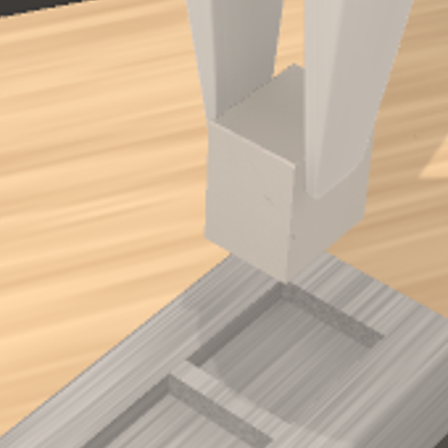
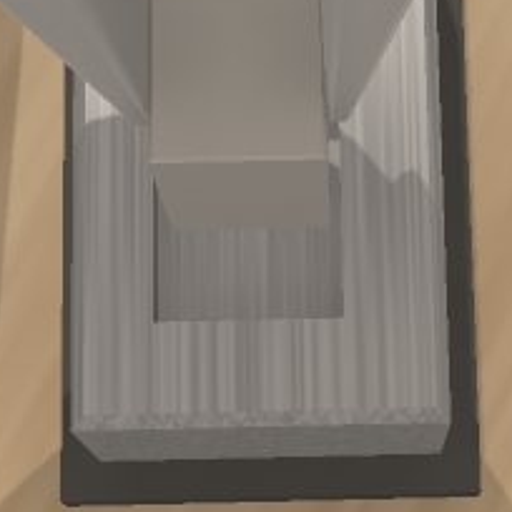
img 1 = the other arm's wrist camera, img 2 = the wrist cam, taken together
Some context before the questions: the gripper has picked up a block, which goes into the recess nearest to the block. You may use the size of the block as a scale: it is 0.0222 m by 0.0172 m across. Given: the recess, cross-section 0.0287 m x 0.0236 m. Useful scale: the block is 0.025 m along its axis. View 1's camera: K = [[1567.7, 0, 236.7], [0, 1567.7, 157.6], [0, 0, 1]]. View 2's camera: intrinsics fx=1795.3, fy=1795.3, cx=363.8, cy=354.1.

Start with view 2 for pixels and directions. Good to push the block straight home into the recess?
Yes. It's lined up and straight, so slide it straight in.
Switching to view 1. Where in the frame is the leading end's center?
x=284, y=229
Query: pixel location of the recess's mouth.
x=286, y=347
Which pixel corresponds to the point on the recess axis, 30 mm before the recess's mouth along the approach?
x=297, y=222
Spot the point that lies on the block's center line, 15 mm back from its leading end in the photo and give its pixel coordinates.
x=290, y=160
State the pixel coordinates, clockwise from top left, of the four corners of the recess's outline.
x=185, y=359, x=283, y=277, x=385, y=335, x=290, y=425
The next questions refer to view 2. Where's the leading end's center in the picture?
x=250, y=132
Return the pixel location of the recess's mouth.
x=247, y=208
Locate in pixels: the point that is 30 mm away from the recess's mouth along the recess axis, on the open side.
x=231, y=132
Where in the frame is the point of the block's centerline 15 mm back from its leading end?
x=242, y=86
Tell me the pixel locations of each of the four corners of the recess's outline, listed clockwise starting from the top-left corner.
x=152, y=101, x=338, y=97, x=343, y=317, x=153, y=322
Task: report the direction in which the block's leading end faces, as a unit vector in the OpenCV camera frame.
[-0.01, 0.20, 0.98]
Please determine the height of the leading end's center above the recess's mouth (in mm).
27.7
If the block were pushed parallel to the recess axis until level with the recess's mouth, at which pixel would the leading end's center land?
x=262, y=203
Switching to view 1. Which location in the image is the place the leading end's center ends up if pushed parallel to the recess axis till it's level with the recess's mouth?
x=275, y=344
